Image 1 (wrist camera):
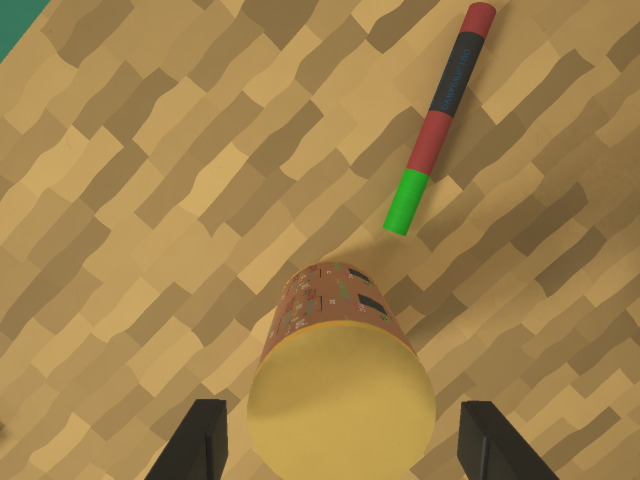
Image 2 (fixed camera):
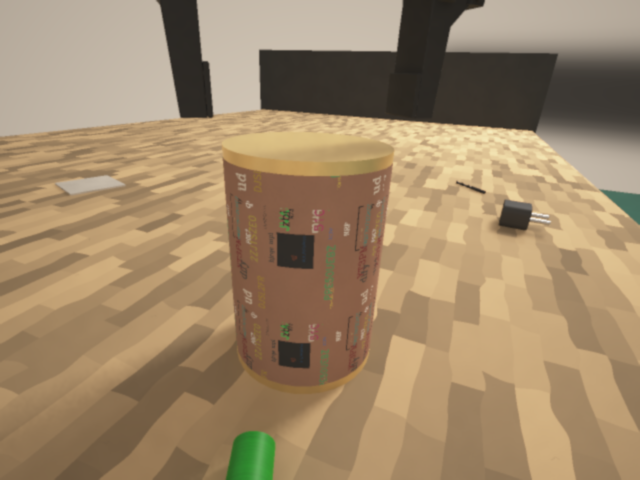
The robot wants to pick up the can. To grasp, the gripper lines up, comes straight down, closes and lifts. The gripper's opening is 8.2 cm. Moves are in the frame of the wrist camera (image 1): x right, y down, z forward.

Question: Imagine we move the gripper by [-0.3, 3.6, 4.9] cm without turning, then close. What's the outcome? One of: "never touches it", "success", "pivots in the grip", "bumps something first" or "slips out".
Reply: slips out

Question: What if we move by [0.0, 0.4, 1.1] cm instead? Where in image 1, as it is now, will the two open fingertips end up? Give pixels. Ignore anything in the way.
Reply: [235, 422] and [447, 423]

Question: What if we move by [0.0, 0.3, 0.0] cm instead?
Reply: [227, 435] and [458, 436]

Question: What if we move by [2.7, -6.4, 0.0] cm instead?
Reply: [303, 247] and [534, 249]

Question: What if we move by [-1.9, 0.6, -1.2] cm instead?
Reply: [160, 466] and [415, 467]

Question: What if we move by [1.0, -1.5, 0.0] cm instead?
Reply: [254, 385] and [485, 387]
